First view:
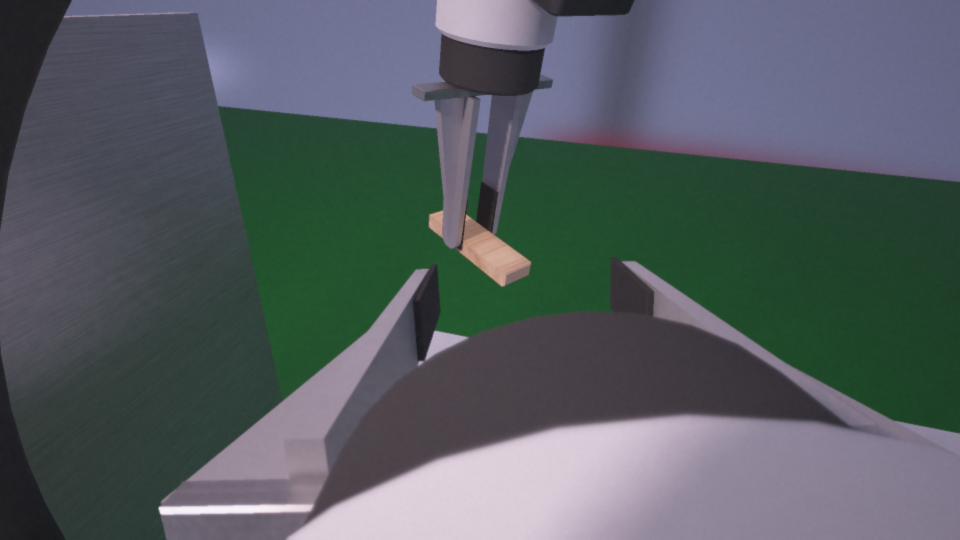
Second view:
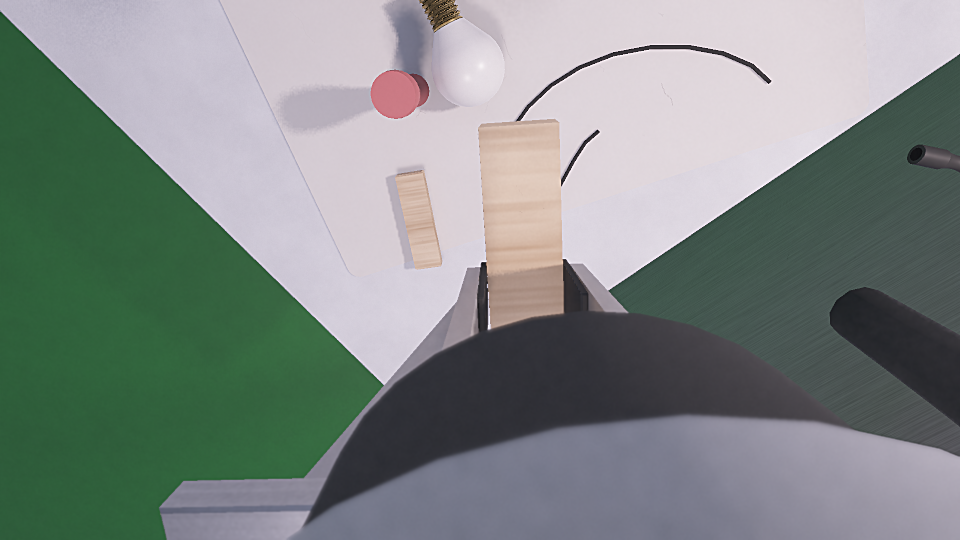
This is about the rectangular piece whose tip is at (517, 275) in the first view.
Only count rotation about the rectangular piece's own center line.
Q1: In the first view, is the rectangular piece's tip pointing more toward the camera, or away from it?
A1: toward

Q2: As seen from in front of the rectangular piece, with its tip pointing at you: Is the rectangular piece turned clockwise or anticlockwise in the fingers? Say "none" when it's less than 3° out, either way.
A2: none
